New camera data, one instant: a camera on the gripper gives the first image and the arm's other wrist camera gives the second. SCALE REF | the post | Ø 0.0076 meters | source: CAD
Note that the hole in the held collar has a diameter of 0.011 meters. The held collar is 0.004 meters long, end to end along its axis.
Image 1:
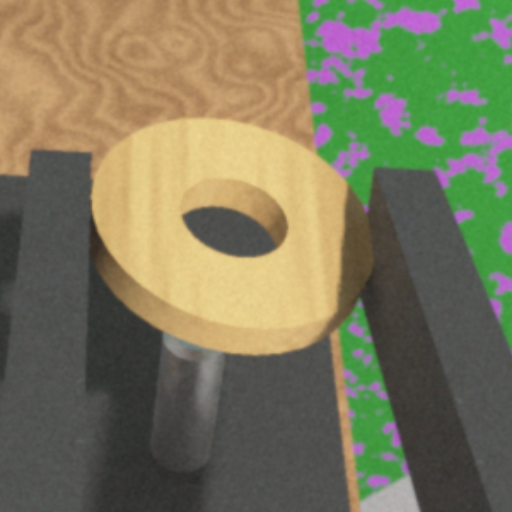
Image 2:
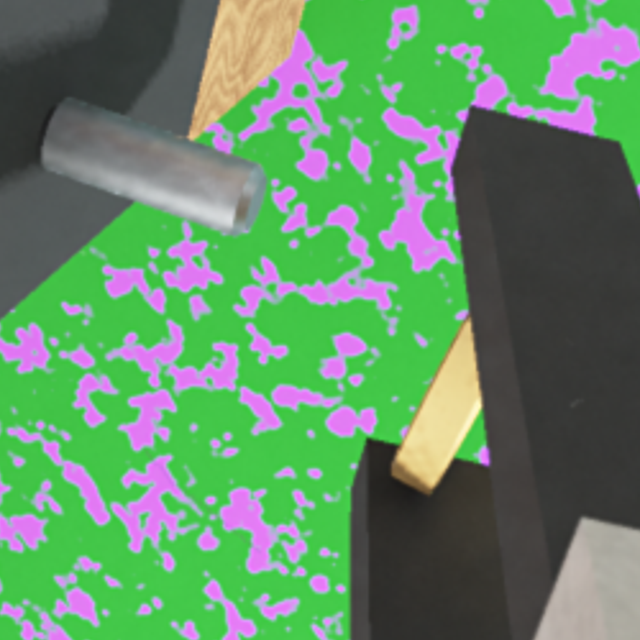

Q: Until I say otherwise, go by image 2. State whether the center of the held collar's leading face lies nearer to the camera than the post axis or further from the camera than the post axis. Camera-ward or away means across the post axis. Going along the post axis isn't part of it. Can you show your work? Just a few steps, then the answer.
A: Image 2: leading end at (465,333), post at (256,203)
Image 1: leading end at (224,245), post at (196,331)
Let g be the gap along the axis, d the offset away from image 2's camera, and s the offset downward in image 2
s ≈ 4.8 mm
In image 2 it looks 21.7 mm out along the axis: 0.98 g + 0.2 d = 21.7
In image 1 it looks 9.1 mm out along the axis: 0.69 g + 0.69 d - 0.22 s = 9.1
Solving: g = 24.0 mm, d = -9.3 mm
So: Nearer
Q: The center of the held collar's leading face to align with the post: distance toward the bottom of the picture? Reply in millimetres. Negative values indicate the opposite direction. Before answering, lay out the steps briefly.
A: Leading end at (465,333), post at (256,203)
Gap along the axis ≈ 24.1 mm
Pushed straight on, it lands at (220,244)
Its miss has a component of 50.7 px toward the bottom of the picture
Scale that way ≈ 10.54 px/mm
Offset = 50.7 / 10.54 = 4.8 mm
So: -4.8
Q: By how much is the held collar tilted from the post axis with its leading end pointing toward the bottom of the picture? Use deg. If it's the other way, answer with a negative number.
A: -8
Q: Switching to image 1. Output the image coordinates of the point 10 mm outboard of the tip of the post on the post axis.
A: (204,270)
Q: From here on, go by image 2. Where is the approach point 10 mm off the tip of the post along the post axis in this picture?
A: (351,237)
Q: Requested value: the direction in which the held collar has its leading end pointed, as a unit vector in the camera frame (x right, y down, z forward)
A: [-0.87, -0.47, 0.13]
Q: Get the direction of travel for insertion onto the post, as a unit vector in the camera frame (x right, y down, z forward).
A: [-0.93, -0.34, 0.15]
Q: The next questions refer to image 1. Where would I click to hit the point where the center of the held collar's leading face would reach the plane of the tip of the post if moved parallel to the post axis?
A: (202,401)
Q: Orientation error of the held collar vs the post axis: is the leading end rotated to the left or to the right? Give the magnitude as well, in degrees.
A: Left, 8°
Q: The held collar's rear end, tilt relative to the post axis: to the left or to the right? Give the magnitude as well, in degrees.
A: Right, 8°
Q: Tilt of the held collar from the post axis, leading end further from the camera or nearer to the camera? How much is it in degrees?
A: Further, 2°
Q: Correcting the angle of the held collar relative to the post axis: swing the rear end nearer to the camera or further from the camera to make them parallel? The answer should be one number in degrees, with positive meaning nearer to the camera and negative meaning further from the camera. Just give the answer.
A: -2
